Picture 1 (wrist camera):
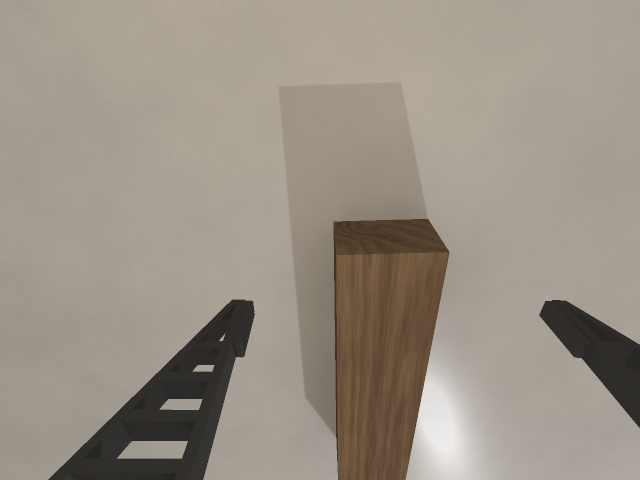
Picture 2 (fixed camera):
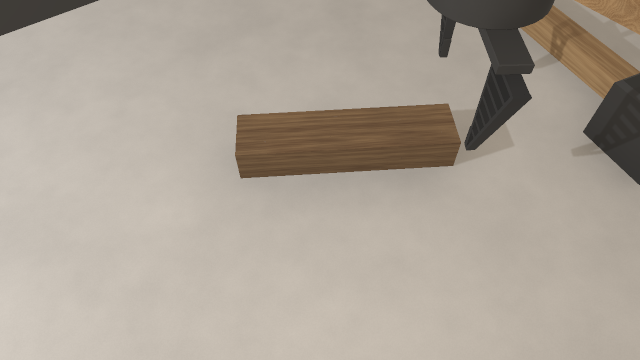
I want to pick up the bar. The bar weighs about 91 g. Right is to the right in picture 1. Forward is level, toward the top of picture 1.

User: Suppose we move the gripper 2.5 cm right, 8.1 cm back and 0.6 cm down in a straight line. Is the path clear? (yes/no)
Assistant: yes
